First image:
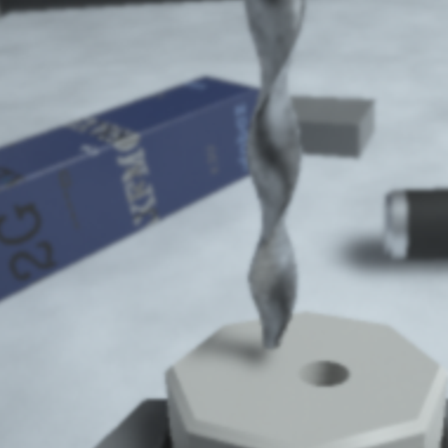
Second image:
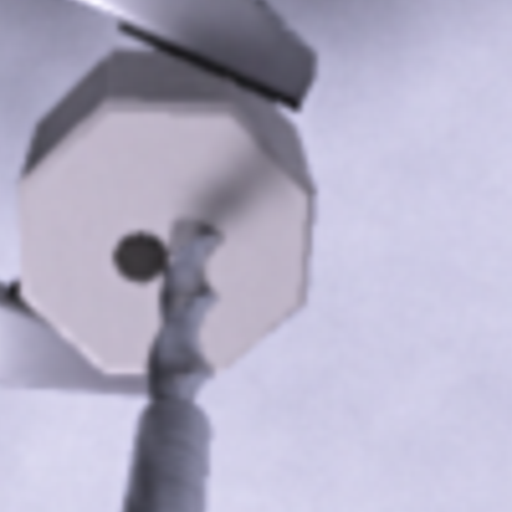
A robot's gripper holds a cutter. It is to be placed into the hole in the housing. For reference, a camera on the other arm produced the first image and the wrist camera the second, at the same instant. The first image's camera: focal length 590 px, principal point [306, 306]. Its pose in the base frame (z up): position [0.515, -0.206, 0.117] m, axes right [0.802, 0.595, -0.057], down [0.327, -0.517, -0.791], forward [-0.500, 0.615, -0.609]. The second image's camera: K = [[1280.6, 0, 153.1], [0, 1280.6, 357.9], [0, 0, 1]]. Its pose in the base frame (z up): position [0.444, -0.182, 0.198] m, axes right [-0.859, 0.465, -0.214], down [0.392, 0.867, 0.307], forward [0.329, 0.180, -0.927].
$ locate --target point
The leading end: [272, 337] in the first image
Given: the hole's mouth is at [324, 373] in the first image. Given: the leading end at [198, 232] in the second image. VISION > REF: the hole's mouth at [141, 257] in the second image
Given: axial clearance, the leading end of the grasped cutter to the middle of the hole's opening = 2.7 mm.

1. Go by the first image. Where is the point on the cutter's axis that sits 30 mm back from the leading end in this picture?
[274, 64]
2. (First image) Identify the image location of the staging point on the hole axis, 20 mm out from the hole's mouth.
[326, 200]
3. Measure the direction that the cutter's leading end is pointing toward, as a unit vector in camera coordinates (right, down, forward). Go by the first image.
[-0.03, 0.89, 0.45]
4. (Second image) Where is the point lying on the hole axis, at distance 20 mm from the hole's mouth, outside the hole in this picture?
[136, 342]
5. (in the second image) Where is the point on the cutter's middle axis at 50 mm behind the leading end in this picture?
[164, 507]
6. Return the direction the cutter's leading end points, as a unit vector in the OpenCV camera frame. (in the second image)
[0.08, -0.46, 0.88]
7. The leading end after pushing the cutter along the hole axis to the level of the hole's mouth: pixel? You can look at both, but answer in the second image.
[197, 222]
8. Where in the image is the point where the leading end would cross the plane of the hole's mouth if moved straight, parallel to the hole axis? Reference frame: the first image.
[273, 357]
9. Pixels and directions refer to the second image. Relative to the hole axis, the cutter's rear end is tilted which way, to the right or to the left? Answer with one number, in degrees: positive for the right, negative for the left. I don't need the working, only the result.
-4
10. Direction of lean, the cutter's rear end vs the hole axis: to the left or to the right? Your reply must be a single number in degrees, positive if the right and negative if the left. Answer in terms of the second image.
-4
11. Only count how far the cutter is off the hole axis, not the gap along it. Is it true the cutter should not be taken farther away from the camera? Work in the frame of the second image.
No
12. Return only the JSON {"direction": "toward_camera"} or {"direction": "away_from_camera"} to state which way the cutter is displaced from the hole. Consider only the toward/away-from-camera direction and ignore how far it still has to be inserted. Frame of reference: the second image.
{"direction": "toward_camera"}
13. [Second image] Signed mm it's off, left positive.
-5.9 mm
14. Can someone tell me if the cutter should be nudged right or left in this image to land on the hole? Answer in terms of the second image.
It should be nudged left.
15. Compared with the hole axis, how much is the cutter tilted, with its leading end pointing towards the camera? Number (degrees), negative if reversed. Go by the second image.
0
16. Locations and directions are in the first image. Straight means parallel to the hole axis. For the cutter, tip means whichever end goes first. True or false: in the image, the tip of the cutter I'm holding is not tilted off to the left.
False
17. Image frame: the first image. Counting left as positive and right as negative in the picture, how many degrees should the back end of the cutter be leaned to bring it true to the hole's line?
2°
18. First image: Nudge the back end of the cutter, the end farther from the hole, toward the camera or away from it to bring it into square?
Away from it
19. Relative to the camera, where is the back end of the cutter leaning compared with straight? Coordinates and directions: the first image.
Toward the camera
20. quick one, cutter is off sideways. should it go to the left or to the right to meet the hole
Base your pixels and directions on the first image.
to the right
